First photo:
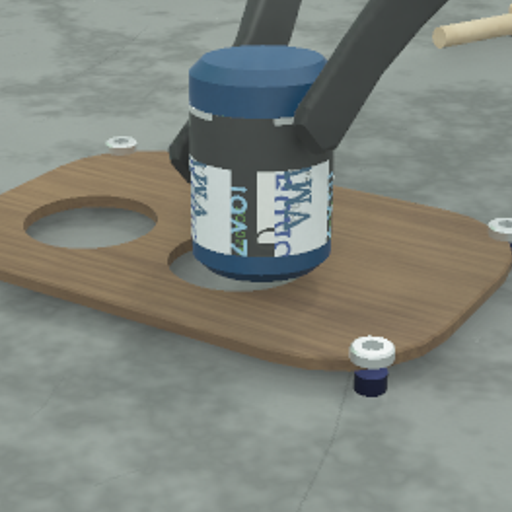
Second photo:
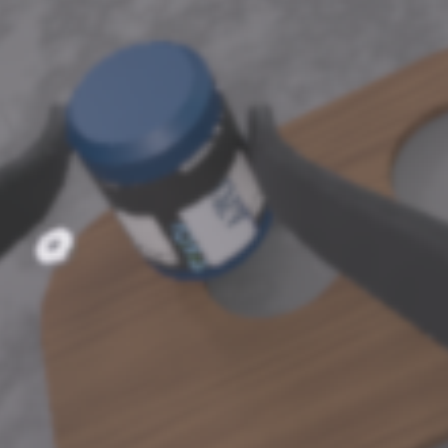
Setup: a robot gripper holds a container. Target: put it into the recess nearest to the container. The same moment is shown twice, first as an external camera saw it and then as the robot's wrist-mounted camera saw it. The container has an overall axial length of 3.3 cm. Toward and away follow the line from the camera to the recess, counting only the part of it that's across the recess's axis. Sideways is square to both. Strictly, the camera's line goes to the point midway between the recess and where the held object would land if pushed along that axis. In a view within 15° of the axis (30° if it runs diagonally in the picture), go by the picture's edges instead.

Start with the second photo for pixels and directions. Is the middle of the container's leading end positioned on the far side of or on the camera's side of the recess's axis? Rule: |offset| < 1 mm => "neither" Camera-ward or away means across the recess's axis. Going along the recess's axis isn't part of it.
Far side

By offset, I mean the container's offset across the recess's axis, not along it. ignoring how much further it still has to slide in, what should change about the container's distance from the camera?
make it closer

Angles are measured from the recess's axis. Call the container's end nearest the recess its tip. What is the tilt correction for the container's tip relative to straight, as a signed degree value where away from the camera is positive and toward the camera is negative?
-4°

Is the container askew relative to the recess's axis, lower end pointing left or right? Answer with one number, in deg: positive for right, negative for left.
-1

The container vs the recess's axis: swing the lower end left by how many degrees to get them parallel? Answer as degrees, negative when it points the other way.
-1

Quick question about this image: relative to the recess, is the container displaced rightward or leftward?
It's displaced leftward.

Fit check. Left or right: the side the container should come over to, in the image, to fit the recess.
Right
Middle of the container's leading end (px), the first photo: [261, 261]
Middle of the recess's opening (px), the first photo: [239, 259]
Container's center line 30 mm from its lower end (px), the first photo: [262, 76]
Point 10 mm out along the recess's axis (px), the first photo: [239, 204]
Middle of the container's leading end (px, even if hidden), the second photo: [209, 225]
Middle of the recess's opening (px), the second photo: [274, 247]
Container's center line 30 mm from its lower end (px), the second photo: [138, 104]
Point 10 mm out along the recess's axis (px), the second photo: [250, 207]
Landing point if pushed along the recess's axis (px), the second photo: [218, 240]
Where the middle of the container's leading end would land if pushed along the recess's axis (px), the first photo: [261, 283]
